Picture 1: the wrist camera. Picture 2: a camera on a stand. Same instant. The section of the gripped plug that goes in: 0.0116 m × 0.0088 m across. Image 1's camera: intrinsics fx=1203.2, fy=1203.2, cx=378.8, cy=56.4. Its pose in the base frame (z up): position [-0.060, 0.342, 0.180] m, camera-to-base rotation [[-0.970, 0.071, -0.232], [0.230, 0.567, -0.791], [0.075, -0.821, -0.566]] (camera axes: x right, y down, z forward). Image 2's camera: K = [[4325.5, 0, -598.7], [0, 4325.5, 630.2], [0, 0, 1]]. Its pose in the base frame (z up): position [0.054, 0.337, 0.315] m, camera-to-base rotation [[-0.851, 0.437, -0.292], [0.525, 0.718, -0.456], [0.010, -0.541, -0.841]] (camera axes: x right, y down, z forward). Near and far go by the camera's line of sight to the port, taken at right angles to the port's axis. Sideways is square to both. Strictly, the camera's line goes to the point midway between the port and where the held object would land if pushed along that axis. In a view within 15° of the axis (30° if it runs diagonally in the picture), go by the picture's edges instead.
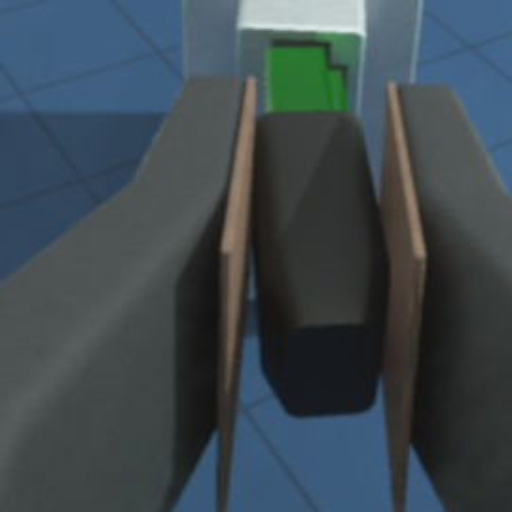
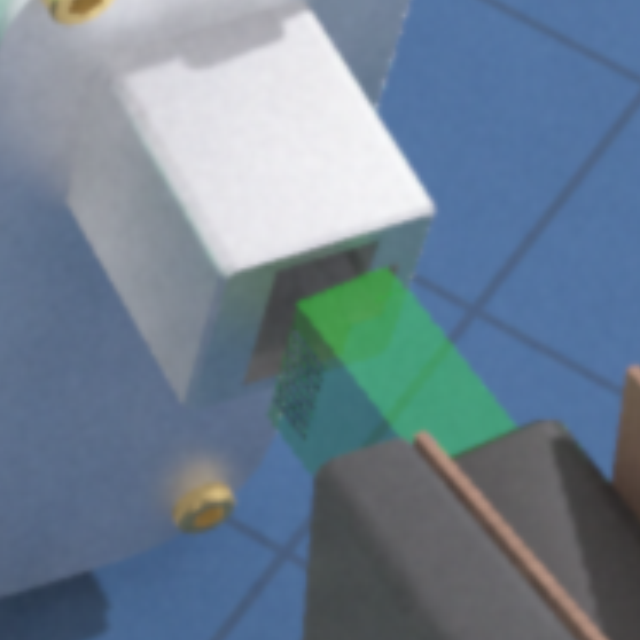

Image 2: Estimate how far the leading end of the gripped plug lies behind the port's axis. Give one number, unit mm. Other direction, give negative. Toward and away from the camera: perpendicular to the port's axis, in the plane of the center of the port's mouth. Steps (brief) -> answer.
Image 2: tip at [324, 340], port at [309, 314]
Image 1: tip at [292, 87], port at [299, 81]
Let g be the gap along the axis, d the offset away from image 2's camera, and s the offset to the right in image 2
s ≈ -0.1 mm
In image 2 it looks 1.9 mm out along the axis: 0.88 g + 0.48 d = 1.9
In image 1 it looks -0.7 mm across the axis (right is positive): 0.45 d + 0.89 s = -0.7
Solving: g = 2.9 mm, d = -1.4 mm
Final answer: -1.4
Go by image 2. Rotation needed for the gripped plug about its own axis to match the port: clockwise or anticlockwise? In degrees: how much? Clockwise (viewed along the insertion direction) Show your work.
Across its tip, its midline runs from [265, 364] to [383, 315]
Matched to the port, that would run from [265, 364] to [383, 315]
So it's rolled about 0°
Final answer: 0 degrees
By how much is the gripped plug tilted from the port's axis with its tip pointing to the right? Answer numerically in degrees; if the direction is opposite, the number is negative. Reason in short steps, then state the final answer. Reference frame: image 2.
Tip at [324, 340]
10 mm back along its center line: [412, 455]
If it were straight, that would be at [397, 462]
The difference has a component of 17.0 px to the right
At about 16.56 px/mm, that's 17.0 / 16.56 = 1.0 mm
Its tail end leans asin(1.0 / 10) = 6° that way, so its tip points to the left
Final answer: -6
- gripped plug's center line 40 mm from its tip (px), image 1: [328, 344]
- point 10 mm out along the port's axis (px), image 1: [297, 133]
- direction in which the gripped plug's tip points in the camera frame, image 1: [-0.14, -0.55, 0.82]
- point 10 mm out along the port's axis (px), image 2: [382, 434]
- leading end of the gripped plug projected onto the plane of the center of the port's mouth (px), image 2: [303, 305]
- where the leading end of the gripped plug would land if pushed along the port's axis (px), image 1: [293, 73]
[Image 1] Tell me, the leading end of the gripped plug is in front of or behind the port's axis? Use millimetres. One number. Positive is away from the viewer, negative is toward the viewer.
-1.2
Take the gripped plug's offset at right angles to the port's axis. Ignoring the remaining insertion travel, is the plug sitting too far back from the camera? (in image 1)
No.
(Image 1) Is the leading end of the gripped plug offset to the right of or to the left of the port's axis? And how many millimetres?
left, 0.7 mm
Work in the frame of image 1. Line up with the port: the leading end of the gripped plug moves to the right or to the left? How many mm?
right, 0.7 mm
